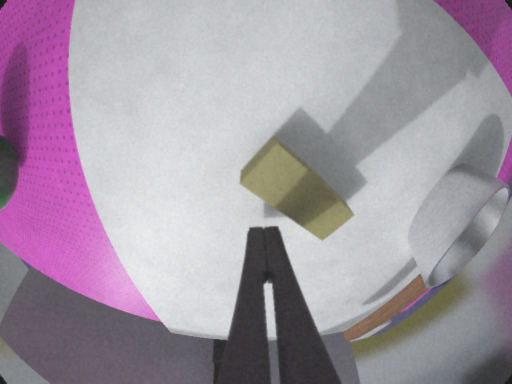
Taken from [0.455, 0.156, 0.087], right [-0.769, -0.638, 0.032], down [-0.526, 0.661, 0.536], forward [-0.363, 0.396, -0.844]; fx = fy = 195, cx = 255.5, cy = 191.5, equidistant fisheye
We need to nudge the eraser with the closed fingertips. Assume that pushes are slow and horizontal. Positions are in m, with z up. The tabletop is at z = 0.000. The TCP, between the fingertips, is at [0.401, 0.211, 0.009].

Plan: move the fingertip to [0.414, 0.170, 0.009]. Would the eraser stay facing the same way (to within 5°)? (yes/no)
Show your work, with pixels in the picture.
The push goes from [263, 233] to [301, 169].
In the picture, it goes mostly up.
The center of mass is at [302, 194].
The push's line passes left of the center of mass.
Pushing up, left of the center of mass, turns it clockwise.
Answer: no
